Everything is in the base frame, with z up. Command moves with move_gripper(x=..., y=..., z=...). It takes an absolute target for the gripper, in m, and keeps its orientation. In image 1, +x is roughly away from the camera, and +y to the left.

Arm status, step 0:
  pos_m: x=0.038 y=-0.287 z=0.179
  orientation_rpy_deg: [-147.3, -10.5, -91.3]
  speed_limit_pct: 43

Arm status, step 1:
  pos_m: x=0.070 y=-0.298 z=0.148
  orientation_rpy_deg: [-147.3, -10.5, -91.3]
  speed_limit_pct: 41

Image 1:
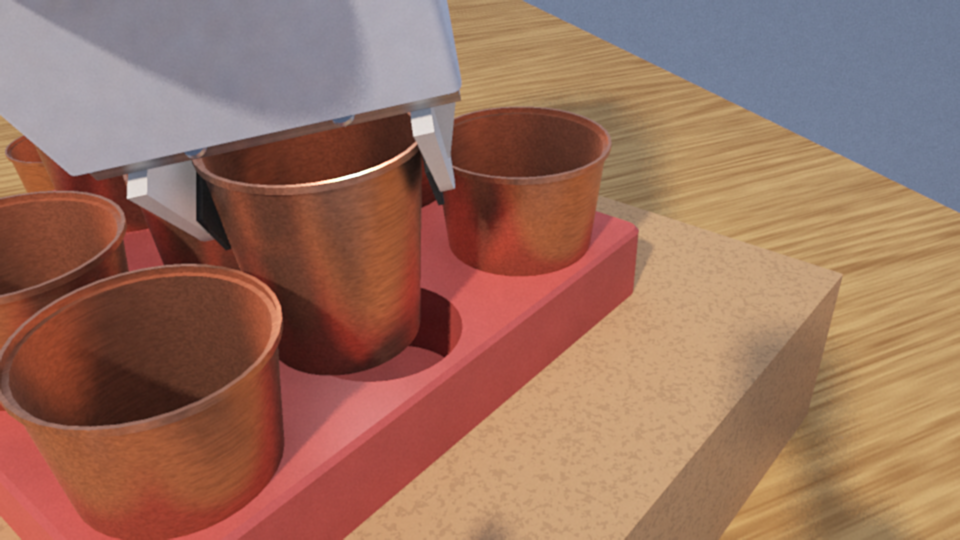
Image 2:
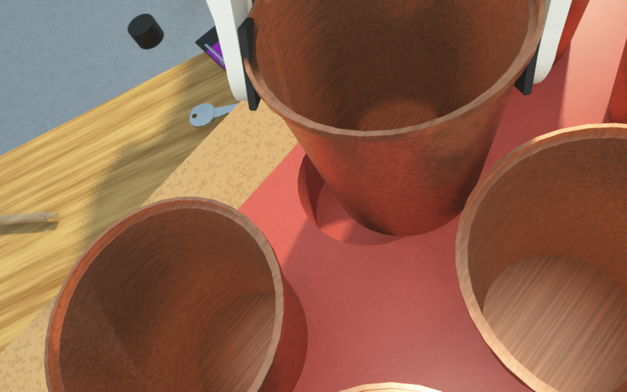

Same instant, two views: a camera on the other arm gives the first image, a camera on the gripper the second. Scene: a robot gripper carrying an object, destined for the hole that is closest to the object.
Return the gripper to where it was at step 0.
move_gripper(x=0.038, y=-0.287, z=0.179)

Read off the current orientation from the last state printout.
[-147.3, -10.5, -91.3]

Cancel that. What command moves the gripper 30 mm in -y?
move_gripper(x=0.070, y=-0.328, z=0.148)

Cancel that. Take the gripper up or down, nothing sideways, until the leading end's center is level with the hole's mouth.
move_gripper(x=0.070, y=-0.298, z=0.147)
